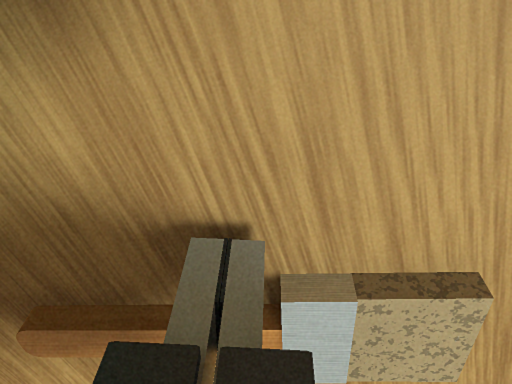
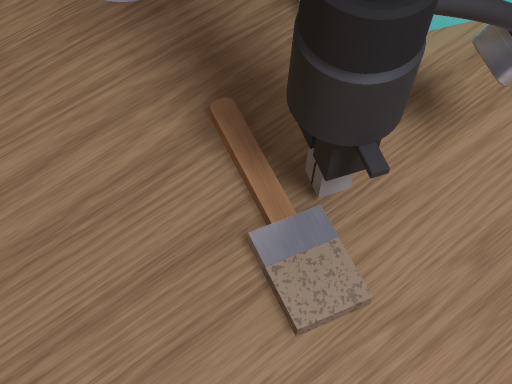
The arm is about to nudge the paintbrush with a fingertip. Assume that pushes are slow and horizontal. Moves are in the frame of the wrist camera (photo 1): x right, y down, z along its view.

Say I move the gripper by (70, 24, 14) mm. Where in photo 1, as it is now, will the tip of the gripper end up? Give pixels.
(422, 322)

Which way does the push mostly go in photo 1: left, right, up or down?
right

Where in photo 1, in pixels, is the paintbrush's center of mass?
(288, 331)

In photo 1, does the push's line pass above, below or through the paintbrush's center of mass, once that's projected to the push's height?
Above it

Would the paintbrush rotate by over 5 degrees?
Yes.

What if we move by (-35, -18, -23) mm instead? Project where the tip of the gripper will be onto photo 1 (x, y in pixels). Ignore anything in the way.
(96, 212)

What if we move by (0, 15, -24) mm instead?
(222, 337)

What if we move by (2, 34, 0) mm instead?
(234, 364)

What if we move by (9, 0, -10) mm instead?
(255, 269)
